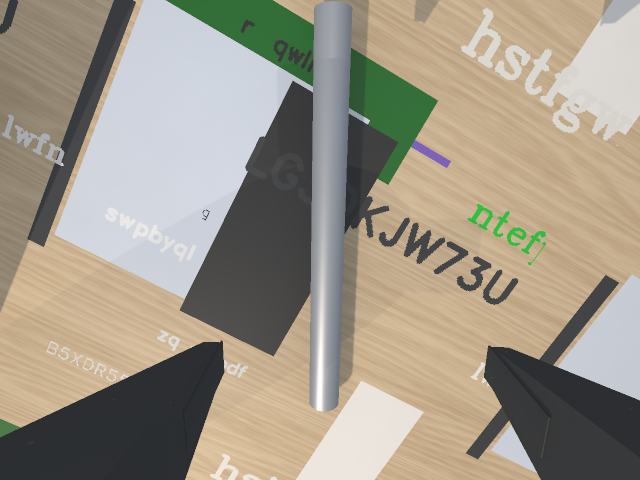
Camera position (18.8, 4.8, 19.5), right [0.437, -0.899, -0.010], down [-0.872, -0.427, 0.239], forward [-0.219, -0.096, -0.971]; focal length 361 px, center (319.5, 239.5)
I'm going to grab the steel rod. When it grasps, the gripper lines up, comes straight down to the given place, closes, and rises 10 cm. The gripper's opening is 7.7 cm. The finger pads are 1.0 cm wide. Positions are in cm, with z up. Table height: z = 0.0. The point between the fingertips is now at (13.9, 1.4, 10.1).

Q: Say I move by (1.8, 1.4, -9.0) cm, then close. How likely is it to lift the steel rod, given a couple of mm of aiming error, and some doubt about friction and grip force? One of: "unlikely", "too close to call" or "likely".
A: too close to call

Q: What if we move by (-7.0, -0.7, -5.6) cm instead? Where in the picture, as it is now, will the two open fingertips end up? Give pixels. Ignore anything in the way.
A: (213, 414) and (370, 417)

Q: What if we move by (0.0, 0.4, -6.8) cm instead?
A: (254, 274) and (415, 276)

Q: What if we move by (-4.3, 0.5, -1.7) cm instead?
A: (179, 421) and (391, 425)

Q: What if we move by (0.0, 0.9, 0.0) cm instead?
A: (194, 344) and (458, 348)
